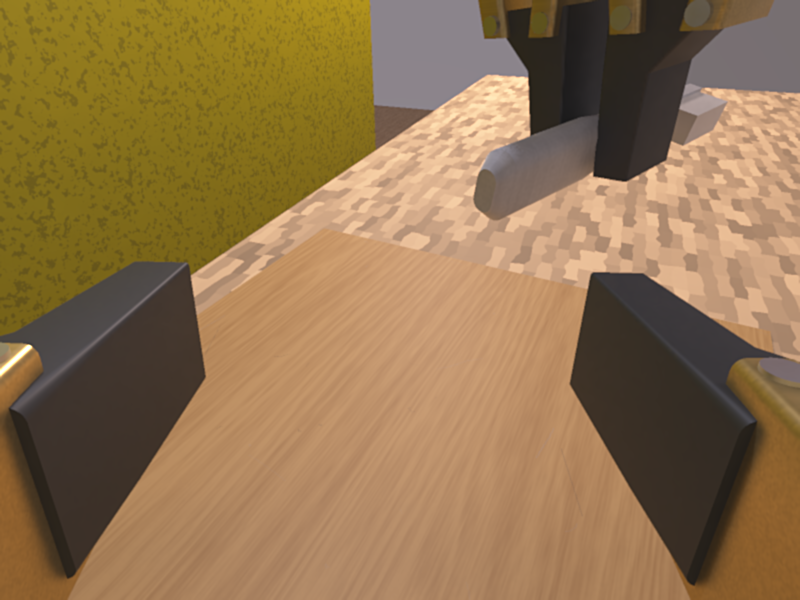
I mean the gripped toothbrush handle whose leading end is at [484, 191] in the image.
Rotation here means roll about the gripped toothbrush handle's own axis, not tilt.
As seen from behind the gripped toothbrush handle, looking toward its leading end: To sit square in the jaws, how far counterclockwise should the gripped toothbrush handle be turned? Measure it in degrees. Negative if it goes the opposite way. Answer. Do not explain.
-16
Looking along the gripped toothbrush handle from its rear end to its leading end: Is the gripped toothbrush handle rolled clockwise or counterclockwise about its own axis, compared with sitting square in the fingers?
counterclockwise
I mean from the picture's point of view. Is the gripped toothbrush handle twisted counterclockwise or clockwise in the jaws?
clockwise
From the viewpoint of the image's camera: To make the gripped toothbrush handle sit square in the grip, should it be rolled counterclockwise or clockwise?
counterclockwise
